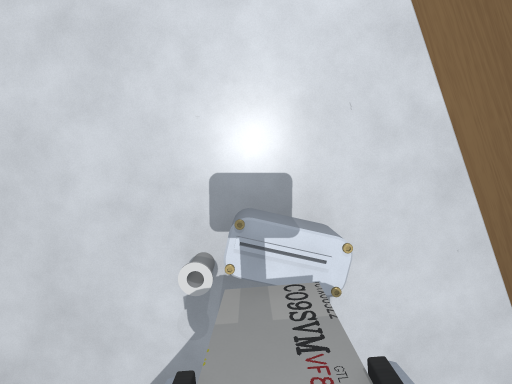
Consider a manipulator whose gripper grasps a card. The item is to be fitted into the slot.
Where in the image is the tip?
[271, 286]

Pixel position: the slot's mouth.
[283, 253]

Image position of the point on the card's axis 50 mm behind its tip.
[277, 337]

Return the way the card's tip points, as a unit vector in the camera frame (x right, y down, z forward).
[0.01, -0.07, 1.00]

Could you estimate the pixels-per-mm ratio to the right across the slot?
1.6

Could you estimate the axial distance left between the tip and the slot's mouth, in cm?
1.45 cm

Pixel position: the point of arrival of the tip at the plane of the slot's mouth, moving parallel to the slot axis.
[270, 276]

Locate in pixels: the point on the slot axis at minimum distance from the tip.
[285, 260]

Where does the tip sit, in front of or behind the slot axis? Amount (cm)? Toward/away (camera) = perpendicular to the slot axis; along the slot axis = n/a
Behind, 1.28 cm

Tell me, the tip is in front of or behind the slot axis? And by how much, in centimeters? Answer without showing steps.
Behind, 1.28 cm

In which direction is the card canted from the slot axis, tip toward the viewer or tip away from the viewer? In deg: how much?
Away, 1°

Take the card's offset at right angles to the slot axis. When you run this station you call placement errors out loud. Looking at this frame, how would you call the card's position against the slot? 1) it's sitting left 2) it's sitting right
1

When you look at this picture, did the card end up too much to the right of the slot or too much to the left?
left

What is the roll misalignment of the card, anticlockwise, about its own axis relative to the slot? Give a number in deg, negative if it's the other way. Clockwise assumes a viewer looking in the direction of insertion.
18
